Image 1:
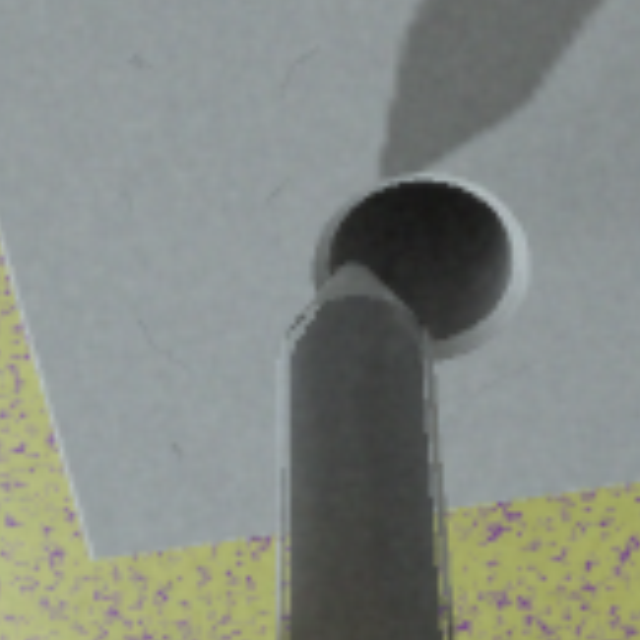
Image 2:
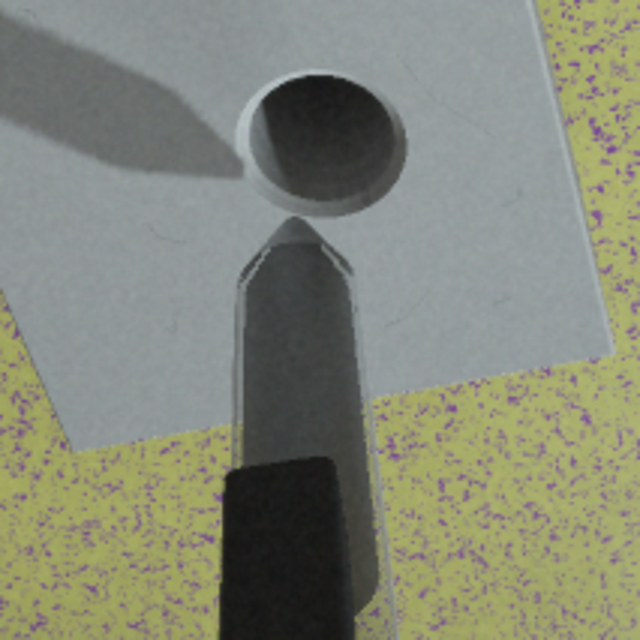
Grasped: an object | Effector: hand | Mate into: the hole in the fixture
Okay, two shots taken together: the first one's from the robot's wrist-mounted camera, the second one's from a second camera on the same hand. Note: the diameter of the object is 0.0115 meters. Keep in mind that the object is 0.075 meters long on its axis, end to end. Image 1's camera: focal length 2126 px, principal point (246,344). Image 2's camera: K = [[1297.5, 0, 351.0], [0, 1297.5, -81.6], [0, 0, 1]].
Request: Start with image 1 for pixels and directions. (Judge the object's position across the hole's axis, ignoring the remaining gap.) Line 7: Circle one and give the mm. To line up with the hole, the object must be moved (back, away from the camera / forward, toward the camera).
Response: Back, away from the camera, 3 mm

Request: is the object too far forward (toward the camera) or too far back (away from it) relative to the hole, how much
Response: too far forward, 3 mm

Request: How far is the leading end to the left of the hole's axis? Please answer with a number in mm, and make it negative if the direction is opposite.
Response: 5

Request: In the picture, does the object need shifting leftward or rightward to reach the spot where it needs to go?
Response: It needs shifting rightward.

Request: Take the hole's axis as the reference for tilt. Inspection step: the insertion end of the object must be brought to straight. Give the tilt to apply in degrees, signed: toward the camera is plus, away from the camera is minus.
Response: -6°

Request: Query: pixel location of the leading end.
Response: (353,277)

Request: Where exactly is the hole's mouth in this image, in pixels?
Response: (421,270)

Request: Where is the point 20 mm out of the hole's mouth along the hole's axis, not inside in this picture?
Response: (432,400)

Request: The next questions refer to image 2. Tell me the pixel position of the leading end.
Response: (294,228)

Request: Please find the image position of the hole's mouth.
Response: (320,145)

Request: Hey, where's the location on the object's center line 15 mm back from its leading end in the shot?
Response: (298,325)

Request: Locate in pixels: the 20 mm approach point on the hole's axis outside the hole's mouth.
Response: (306,265)

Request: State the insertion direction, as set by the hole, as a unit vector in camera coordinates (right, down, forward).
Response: [0.04, -0.37, 0.93]

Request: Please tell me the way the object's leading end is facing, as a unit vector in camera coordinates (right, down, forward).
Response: [-0.07, -0.36, 0.93]

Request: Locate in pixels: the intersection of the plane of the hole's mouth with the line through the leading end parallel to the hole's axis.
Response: (299,193)

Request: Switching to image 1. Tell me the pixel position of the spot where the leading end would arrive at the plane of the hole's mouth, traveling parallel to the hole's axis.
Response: (352,240)

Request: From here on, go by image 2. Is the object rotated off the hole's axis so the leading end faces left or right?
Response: left

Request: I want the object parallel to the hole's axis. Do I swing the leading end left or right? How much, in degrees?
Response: 6 degrees right
